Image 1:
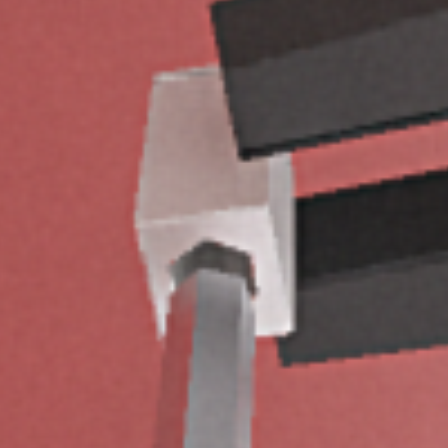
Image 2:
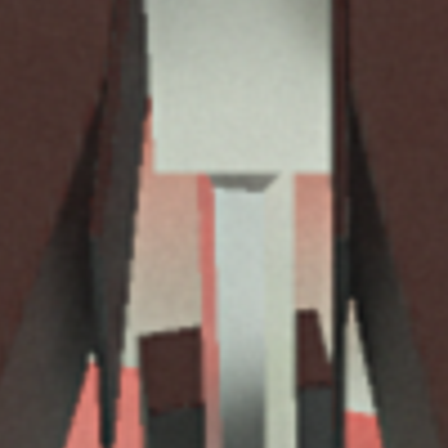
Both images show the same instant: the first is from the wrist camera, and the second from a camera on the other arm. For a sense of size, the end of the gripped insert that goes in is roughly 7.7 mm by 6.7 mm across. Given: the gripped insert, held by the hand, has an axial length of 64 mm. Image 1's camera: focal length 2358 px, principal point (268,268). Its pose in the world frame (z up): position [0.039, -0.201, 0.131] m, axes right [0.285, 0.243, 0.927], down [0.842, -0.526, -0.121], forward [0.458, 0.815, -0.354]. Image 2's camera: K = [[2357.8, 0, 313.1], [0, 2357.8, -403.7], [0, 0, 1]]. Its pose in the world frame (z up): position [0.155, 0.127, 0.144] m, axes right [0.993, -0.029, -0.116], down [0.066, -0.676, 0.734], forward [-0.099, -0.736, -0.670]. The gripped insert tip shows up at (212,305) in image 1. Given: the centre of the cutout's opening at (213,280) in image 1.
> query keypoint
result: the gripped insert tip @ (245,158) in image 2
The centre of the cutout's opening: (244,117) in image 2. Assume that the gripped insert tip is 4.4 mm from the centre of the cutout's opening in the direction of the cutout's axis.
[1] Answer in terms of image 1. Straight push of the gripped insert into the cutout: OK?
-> Not yet. Turn the gripped insert 7 degrees clockwise, as seen from its back end. Then slide it straight in.
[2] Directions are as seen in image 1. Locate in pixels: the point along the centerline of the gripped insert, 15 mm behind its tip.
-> (205,397)
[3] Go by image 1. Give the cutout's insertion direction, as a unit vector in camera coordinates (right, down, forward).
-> [0.01, -0.48, 0.88]
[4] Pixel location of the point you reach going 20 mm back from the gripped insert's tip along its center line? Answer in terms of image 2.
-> (248,327)
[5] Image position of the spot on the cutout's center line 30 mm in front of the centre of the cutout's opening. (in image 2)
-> (249,371)
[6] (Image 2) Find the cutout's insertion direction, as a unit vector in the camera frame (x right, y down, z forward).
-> [0.00, -0.83, -0.55]
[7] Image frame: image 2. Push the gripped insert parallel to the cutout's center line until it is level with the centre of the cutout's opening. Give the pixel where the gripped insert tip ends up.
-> (244,117)
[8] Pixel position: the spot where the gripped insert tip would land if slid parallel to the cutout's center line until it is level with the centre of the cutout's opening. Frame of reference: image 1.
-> (213,280)
